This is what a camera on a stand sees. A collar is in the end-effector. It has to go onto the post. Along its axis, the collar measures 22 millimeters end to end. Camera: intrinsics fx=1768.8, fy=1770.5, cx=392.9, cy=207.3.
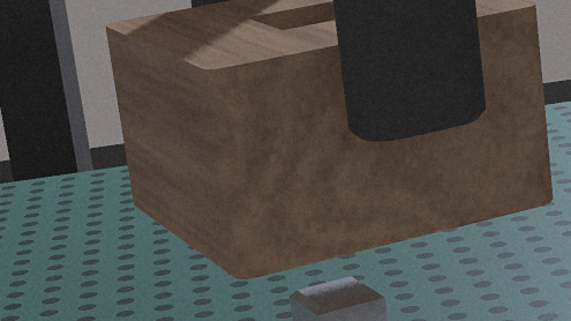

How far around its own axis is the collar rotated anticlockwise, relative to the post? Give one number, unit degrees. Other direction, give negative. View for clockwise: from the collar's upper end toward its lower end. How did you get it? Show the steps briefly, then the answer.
Across its lower end, its midline runs from (179, 240) to (479, 169)
Matched to the post, that would run from (179, 240) to (479, 169)
So it's rolled about 0°
Answer: 0

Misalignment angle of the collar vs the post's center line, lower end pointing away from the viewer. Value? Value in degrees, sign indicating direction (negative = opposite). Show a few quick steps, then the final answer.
If it were straight, the collar would be seen about 74° from end-on
It's seen about 74° from end-on
Its upper end leans 74 - 74 = 0°
Answer: 0

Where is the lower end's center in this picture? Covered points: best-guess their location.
(335, 203)

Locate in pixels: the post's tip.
(335, 290)

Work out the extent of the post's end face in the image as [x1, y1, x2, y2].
[297, 276, 375, 305]

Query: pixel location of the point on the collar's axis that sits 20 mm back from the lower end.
(313, 30)

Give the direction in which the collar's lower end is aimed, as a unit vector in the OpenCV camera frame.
[0.11, 0.95, 0.28]

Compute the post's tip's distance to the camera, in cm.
20.3 cm

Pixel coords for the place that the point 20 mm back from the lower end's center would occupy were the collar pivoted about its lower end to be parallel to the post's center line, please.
(312, 30)

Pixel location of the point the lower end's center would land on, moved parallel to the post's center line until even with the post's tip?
(345, 287)
